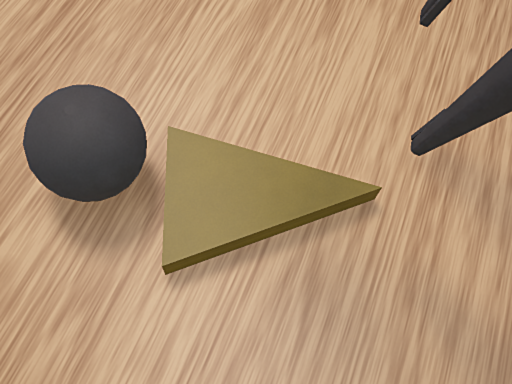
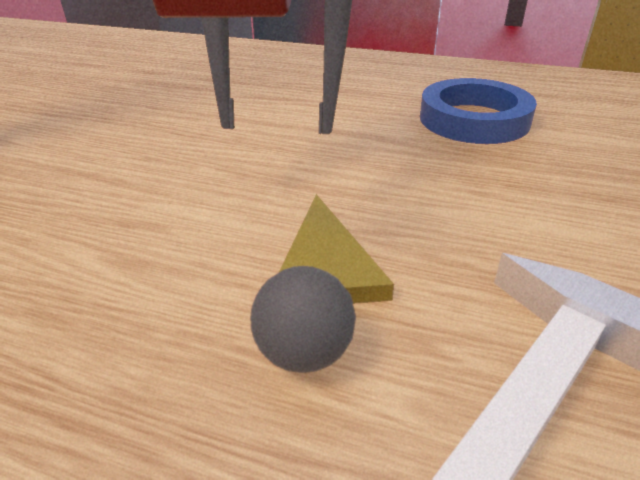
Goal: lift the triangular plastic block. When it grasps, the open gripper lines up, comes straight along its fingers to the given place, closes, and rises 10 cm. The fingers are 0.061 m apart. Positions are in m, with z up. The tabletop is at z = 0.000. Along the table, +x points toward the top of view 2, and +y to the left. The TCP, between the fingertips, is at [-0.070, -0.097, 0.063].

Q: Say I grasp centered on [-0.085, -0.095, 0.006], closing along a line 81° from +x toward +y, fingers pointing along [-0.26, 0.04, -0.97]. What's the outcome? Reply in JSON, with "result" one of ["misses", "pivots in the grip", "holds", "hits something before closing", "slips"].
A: {"result": "hits something before closing"}
